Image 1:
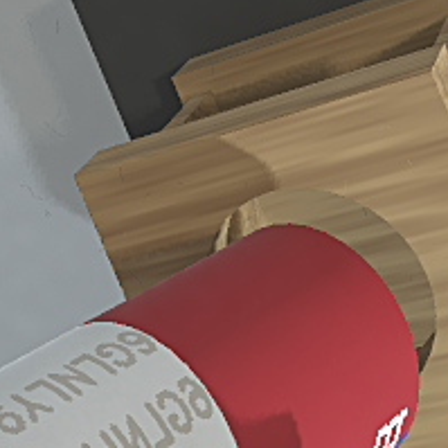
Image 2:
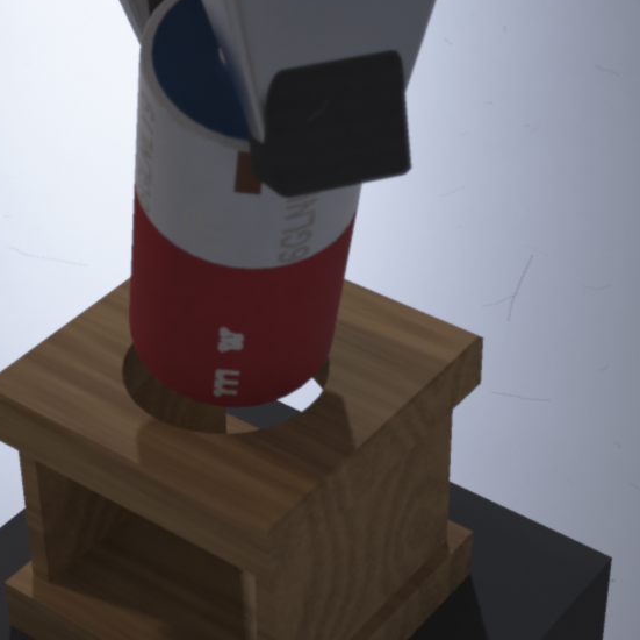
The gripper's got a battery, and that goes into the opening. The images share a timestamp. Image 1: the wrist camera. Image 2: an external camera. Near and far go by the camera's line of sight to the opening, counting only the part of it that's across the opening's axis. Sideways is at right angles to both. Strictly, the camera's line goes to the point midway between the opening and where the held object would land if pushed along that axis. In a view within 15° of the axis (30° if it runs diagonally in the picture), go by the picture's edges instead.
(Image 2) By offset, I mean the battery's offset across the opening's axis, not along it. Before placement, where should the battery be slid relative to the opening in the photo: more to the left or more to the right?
It should be slid more to the left.
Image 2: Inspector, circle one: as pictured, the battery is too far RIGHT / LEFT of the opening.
Right
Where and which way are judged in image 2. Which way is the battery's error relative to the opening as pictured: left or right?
Right
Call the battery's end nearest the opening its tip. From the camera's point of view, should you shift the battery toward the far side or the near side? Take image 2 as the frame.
The near side
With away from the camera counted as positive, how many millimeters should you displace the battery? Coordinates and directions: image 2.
-2 mm
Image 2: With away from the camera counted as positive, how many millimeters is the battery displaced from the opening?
2 mm
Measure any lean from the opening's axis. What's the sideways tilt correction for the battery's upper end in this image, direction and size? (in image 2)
Left, 4.8°
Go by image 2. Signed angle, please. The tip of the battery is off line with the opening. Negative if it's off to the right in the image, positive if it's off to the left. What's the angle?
4.8°
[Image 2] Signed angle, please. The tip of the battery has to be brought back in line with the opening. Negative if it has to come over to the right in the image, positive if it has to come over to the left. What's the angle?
-4.8°
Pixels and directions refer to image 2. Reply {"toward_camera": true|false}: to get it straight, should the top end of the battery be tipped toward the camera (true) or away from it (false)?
{"toward_camera": false}
